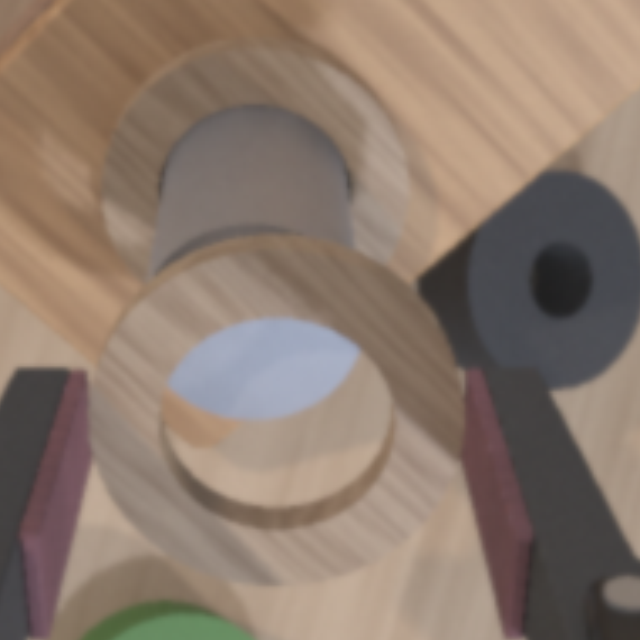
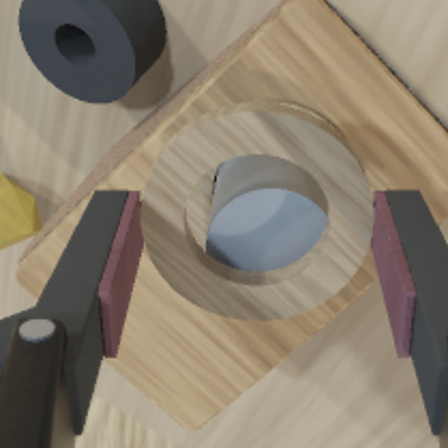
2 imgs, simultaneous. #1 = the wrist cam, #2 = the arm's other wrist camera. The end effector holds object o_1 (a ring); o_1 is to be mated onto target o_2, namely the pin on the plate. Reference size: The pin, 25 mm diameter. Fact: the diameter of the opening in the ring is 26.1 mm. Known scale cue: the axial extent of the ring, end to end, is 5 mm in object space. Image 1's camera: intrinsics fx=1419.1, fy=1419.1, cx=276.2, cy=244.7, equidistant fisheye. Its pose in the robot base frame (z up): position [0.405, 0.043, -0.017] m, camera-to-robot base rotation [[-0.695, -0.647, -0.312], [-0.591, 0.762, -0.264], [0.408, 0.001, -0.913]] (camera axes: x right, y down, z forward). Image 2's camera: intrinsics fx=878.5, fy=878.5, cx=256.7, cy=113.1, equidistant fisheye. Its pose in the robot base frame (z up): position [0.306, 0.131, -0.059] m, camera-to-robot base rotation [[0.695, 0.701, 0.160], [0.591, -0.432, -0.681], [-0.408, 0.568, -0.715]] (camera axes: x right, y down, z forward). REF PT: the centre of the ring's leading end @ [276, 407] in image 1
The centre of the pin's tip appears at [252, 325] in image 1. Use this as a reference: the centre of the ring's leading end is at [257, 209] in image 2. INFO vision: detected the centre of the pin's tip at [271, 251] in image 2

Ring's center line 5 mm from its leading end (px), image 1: [276, 426]
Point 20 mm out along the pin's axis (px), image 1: [250, 422]
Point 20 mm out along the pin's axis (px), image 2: [272, 296]
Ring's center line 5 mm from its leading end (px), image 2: [257, 221]
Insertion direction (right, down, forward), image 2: [0.01, -0.22, 0.97]
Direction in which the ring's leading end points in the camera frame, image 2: [0.00, -0.33, 0.94]
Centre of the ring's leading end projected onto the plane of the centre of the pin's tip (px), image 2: [257, 205]
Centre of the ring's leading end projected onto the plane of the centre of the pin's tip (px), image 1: [276, 395]
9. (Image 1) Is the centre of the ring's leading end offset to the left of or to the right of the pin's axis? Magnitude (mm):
Right, 2.7 mm
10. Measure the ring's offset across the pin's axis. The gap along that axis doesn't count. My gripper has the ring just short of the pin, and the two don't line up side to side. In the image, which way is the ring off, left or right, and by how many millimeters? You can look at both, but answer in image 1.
Right, 2.7 mm
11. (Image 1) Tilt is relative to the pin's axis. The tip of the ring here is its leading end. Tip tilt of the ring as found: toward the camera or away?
As found, the tip is tilted 6° away from the camera.
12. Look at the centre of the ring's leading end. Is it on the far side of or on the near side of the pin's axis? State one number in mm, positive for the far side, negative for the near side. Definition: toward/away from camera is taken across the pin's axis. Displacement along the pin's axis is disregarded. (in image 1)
9.2
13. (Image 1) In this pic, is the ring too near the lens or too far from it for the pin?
Too far
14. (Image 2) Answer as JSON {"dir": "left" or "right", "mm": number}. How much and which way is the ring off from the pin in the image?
{"dir": "left", "mm": 2.6}
